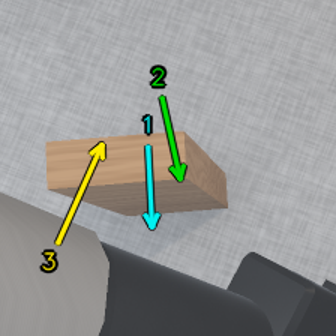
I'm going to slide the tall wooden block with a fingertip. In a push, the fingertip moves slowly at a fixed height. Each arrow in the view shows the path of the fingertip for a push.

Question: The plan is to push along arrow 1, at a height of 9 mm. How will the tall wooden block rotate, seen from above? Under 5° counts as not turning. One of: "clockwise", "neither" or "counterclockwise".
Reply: counterclockwise
